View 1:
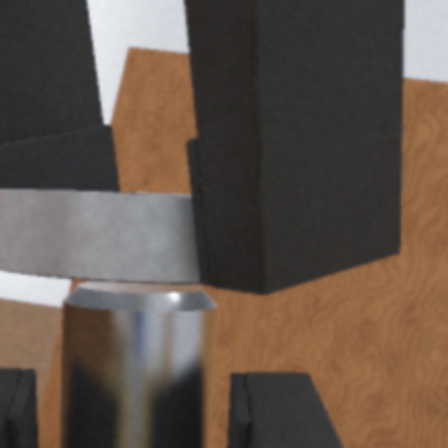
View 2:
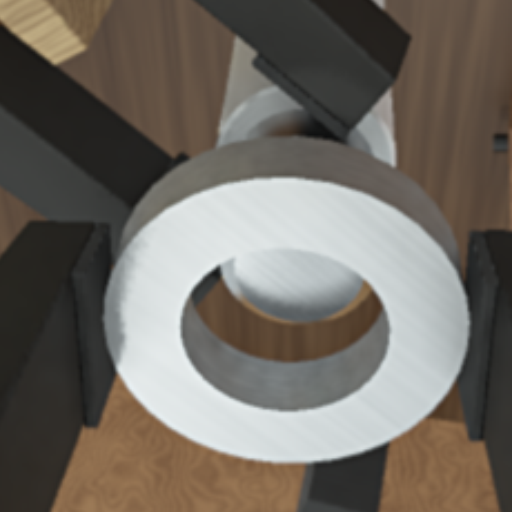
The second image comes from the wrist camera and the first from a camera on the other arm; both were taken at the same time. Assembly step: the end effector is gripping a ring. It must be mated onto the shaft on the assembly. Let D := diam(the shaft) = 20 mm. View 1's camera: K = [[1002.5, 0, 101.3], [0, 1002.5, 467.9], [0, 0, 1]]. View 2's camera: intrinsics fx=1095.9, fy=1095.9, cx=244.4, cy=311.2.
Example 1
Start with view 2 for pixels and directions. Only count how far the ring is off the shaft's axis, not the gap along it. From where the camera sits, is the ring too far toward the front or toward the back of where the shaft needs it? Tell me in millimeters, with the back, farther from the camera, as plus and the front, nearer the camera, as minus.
+0.8 mm
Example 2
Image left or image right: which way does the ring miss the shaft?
Image left
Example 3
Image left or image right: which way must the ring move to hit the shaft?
Image right
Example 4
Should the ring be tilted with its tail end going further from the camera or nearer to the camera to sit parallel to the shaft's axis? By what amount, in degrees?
0°
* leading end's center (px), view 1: [152, 268]
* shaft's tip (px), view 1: [140, 286]
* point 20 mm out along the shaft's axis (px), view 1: [146, 122]
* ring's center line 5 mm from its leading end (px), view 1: [153, 228]
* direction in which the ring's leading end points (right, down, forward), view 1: [-0.03, 0.96, 0.27]
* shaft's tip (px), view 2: [299, 271]
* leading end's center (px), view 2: [287, 287]
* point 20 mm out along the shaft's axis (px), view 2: [293, 379]
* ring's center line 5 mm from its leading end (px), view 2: [285, 312]
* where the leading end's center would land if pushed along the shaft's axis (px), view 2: [288, 275]
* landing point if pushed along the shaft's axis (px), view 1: [151, 287]
